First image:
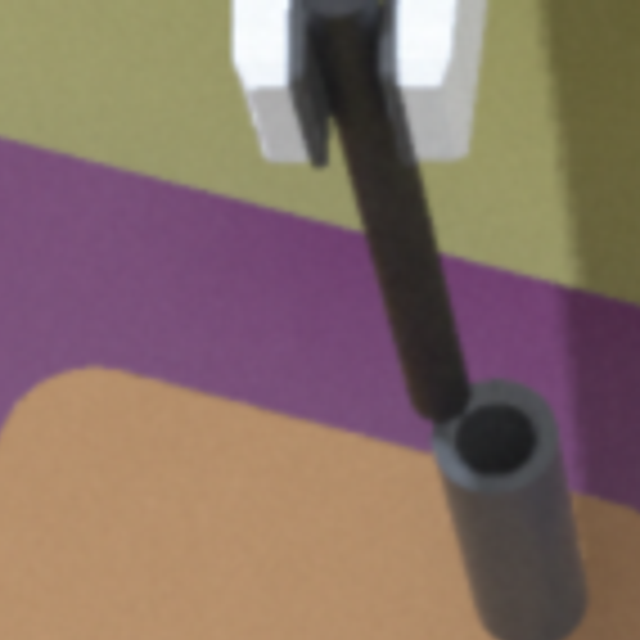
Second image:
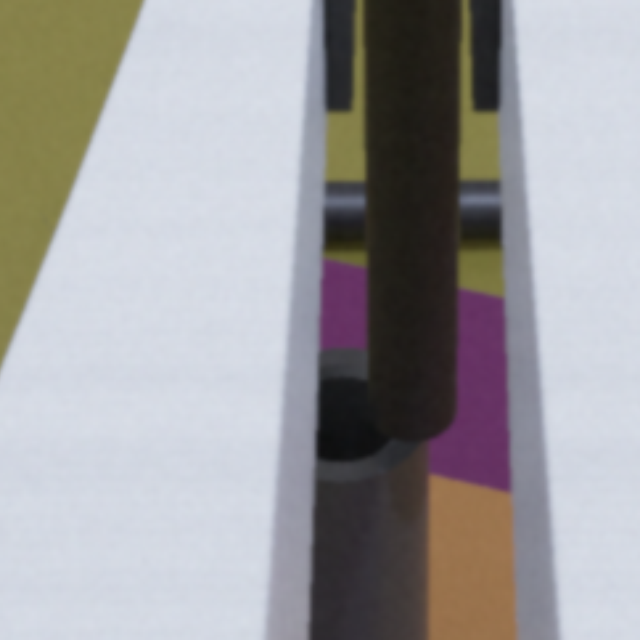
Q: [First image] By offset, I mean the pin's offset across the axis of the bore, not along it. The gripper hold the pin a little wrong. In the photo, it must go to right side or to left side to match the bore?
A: Right side
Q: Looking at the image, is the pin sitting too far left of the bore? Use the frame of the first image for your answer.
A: Yes
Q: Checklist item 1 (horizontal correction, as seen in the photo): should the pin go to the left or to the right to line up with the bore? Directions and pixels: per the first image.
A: Right
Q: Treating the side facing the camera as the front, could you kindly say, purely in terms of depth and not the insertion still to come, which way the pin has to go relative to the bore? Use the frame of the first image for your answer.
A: Toward the front
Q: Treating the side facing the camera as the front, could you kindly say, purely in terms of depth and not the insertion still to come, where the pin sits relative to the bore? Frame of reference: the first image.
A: Behind it
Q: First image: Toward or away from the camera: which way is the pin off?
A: Away from the camera
